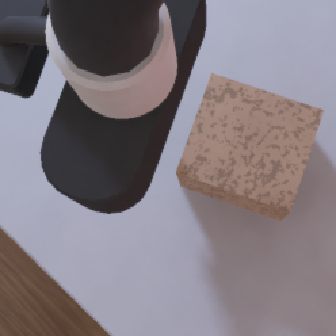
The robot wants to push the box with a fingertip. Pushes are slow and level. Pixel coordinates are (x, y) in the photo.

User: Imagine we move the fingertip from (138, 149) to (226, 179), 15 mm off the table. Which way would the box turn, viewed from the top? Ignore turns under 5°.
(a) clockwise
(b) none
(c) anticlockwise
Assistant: c
